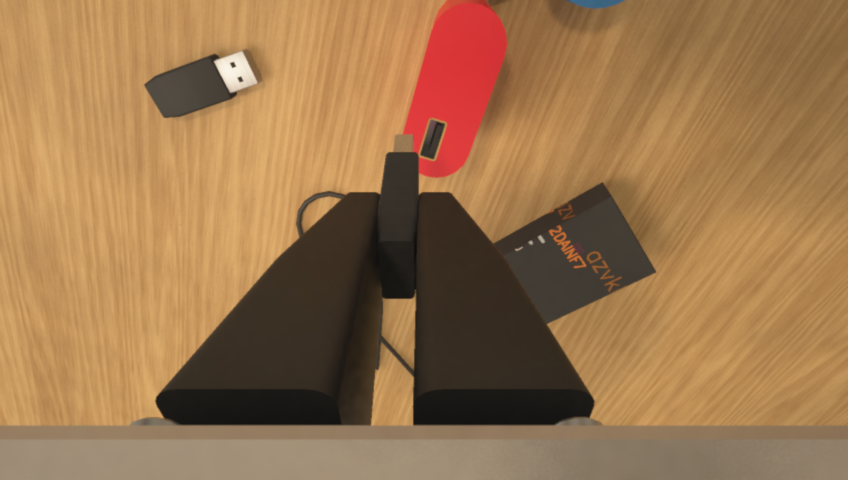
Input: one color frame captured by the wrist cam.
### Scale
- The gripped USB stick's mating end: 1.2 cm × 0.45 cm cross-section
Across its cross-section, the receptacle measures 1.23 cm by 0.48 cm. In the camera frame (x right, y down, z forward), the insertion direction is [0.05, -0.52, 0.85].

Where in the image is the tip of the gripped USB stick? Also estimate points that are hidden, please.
(404, 157)
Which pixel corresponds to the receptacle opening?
(432, 139)
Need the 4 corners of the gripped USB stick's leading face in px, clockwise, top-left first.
(394, 134), (413, 134), (414, 178), (396, 178)
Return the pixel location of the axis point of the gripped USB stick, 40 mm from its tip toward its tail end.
(397, 267)
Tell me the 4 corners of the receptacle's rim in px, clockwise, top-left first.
(430, 119), (445, 123), (434, 159), (419, 155)
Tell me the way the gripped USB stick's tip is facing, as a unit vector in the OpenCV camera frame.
[0.00, -0.61, 0.79]
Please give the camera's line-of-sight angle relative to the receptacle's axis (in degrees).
19°
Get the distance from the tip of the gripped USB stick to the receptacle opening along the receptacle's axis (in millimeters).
36.0 mm
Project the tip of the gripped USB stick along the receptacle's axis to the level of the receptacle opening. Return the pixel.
(415, 114)
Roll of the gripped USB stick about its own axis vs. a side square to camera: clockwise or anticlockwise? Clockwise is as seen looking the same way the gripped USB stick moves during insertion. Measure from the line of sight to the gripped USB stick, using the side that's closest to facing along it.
Anticlockwise
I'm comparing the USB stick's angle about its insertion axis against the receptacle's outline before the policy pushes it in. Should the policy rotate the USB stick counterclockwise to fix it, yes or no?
No.
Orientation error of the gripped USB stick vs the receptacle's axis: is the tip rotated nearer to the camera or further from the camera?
Nearer
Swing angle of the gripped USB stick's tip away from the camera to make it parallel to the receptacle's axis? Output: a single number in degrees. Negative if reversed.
6
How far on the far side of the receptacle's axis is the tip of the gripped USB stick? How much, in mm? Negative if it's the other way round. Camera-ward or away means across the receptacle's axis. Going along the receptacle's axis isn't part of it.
-7.1
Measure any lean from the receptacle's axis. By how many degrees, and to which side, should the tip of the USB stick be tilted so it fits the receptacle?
4° to the right
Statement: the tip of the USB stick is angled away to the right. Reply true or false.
false
